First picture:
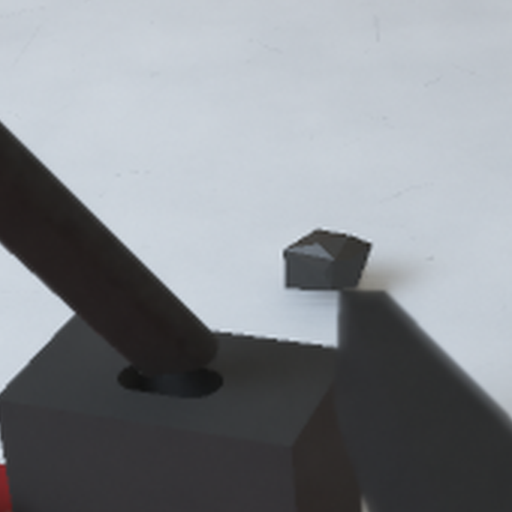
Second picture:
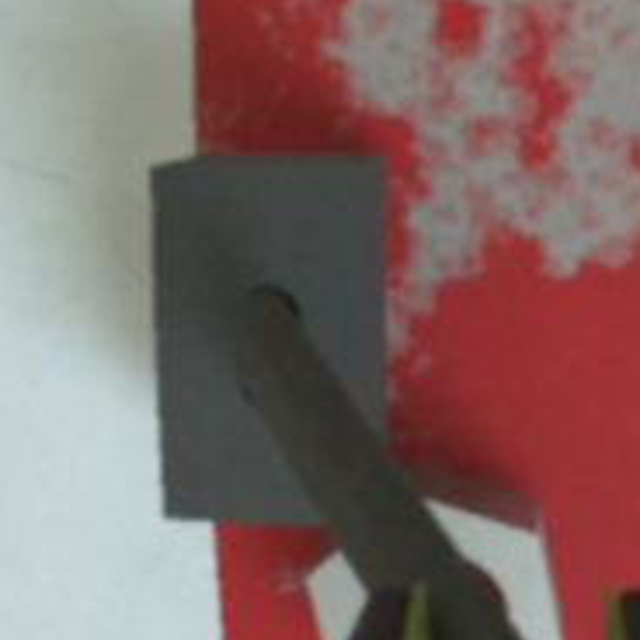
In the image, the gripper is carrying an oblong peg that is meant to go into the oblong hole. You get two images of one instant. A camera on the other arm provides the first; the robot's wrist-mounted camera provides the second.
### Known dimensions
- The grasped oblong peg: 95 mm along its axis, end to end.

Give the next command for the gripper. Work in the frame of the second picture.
Tilt the oblong peg's back end 27° left and 19° toward the top of the picture, pivoting on its tip. Shift the oblong peg 2.1 mm toward the bottom of the picture. Then push it straight in.
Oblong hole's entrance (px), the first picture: [169, 379]
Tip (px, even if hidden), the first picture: [179, 356]
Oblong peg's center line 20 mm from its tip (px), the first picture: [109, 289]
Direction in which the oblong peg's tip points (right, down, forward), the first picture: [0.56, 0.58, 0.59]
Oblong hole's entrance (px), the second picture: [269, 349]
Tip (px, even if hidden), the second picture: [261, 341]
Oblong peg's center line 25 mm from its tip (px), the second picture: [321, 436]
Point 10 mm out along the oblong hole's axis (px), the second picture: [256, 363]
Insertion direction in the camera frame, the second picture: [0.00, -0.17, 0.98]
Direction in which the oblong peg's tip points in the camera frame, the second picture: [-0.45, -0.47, 0.76]
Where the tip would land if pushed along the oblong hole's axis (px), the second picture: [267, 335]
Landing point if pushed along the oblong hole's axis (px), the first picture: [182, 380]
